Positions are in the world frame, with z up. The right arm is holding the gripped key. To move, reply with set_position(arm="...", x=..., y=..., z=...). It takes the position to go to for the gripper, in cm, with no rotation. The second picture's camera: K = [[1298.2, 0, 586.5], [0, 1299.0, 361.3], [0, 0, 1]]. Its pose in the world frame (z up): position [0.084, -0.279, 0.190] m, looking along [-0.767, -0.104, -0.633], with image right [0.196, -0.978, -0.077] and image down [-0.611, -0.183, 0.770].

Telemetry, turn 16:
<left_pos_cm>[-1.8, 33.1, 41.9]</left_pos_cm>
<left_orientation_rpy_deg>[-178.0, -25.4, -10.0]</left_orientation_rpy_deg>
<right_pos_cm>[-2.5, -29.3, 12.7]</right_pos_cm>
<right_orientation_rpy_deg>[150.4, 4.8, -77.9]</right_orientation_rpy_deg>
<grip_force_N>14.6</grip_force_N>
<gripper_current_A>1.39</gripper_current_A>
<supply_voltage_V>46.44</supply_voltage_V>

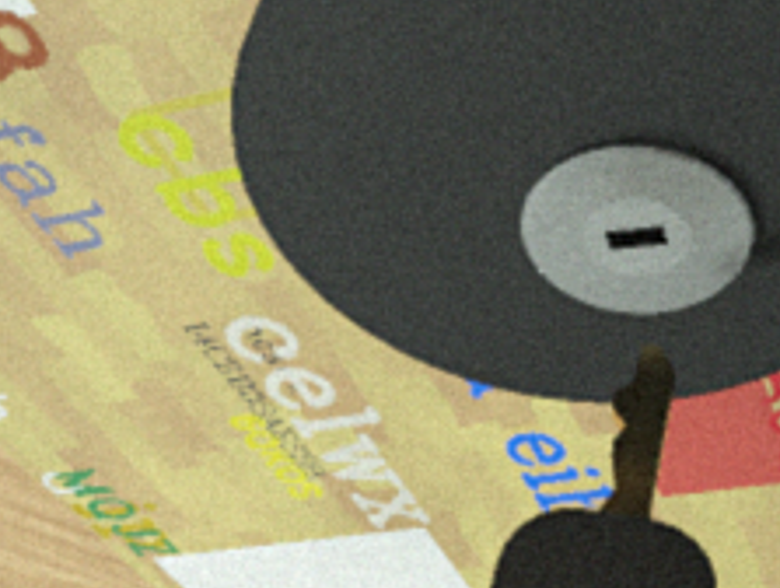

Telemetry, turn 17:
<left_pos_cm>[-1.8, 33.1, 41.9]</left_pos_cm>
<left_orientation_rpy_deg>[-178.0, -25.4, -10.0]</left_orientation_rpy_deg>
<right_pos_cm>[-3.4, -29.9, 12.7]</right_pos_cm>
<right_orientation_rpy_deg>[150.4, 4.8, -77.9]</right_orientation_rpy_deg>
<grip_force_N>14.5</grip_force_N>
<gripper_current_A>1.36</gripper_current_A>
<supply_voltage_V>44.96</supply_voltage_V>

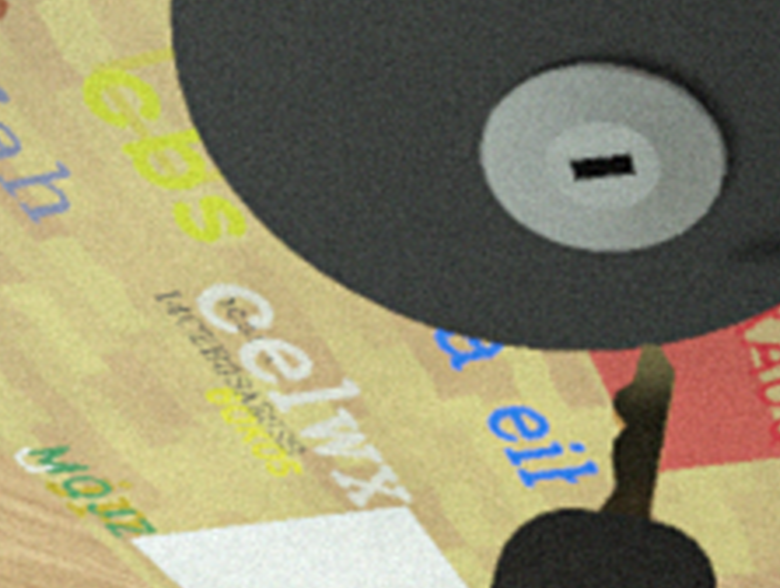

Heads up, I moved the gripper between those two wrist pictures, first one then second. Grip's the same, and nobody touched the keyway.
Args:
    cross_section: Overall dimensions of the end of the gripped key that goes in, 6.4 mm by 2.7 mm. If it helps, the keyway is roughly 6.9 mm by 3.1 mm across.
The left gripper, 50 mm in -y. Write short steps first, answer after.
Now at [-1.8, 33.1, 41.9]
Move by [0.0, -5.0, 0.0]
x: -1.8 + 0.0 = -1.8
y: 33.1 - 5.0 = 28.1
z: 41.9 + 0.0 = 41.9
Answer: set_position(arm="left", x=-1.8, y=28.1, z=41.9)

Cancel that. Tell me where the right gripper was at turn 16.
[-2.5, -29.3, 12.7]
